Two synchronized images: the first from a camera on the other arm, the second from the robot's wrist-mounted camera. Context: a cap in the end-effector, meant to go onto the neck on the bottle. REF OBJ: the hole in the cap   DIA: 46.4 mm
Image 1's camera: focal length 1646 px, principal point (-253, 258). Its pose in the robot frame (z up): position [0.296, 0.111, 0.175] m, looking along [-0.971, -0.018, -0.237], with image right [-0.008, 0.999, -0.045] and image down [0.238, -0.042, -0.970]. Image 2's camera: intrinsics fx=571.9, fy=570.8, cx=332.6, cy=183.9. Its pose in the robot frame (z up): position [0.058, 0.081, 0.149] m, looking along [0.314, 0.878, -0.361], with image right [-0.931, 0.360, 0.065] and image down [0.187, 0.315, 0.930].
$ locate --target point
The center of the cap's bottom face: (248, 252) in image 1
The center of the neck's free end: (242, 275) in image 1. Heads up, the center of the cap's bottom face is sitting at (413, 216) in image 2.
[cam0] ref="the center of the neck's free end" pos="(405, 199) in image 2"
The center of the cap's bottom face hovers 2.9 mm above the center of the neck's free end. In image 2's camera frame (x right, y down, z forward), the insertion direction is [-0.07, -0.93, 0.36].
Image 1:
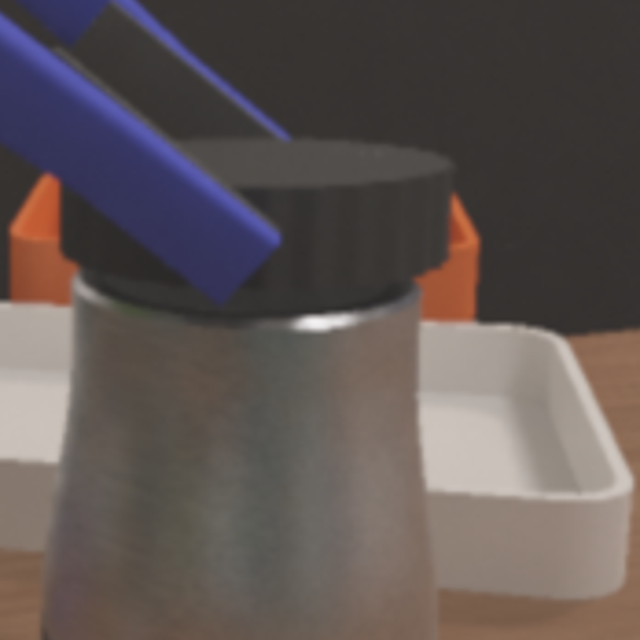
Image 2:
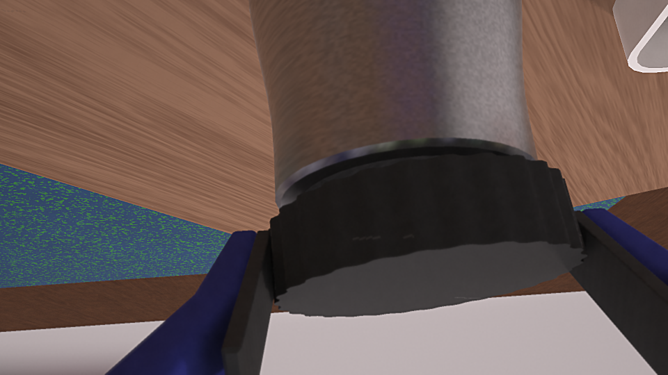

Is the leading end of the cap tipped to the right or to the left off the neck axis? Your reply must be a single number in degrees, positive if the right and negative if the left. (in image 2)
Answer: -3
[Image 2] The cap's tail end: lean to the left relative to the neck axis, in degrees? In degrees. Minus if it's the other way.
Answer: -3
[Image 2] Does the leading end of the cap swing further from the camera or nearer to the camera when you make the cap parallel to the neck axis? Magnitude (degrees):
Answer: 0°
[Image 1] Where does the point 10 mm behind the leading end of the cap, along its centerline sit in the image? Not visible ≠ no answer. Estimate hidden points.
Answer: (249, 179)
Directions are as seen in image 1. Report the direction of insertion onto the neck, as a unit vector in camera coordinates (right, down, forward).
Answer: [0.05, 0.97, 0.24]
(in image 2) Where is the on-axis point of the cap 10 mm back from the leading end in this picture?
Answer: (423, 272)
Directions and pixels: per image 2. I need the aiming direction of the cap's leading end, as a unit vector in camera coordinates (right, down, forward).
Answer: [-0.12, -0.92, 0.37]
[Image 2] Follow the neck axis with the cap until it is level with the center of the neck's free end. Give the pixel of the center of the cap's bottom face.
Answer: (411, 200)
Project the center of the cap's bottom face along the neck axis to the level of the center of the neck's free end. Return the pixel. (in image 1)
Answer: (247, 273)
